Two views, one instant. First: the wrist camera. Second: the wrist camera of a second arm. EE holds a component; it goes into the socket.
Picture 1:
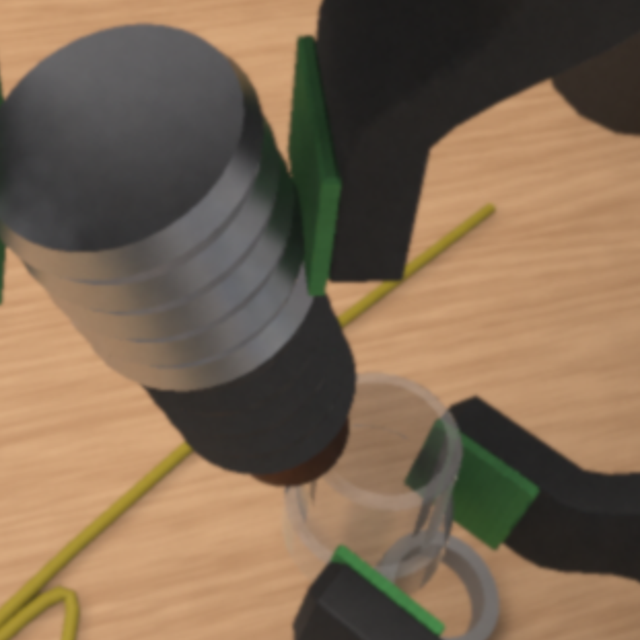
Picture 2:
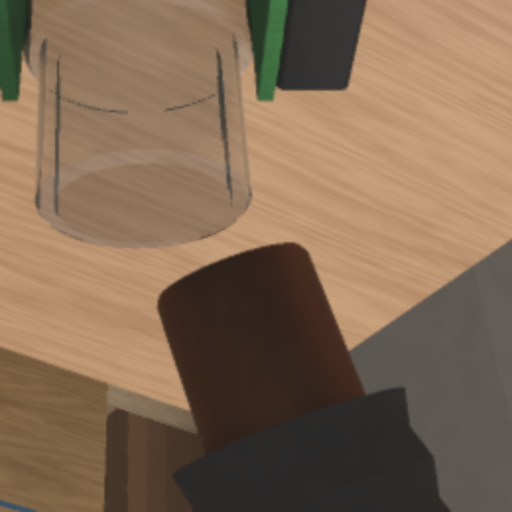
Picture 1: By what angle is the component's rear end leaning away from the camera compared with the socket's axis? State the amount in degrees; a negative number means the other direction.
-12

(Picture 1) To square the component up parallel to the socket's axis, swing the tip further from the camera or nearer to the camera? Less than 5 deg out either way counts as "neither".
Nearer

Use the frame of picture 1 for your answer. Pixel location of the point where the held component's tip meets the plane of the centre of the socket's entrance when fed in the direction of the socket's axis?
(288, 442)

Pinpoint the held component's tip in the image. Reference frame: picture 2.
(230, 274)

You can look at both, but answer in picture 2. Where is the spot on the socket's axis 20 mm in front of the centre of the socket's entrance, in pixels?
(150, 447)

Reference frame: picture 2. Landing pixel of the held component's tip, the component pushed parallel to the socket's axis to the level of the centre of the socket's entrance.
(228, 243)

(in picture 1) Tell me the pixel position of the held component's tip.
(289, 429)

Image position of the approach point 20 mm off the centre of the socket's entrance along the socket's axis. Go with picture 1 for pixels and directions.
(404, 342)

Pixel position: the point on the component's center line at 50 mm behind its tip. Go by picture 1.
(160, 216)

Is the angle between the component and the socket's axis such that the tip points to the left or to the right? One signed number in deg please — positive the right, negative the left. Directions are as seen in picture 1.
15

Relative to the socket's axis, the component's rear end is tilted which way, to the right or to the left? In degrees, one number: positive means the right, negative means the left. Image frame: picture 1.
-15

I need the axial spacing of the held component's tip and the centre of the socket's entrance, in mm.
3 mm

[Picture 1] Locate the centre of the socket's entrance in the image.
(382, 436)

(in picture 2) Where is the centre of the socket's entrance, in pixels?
(143, 205)

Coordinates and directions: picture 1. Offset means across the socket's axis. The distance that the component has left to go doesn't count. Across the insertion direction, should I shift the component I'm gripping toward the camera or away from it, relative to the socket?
I should shift it away from the camera.
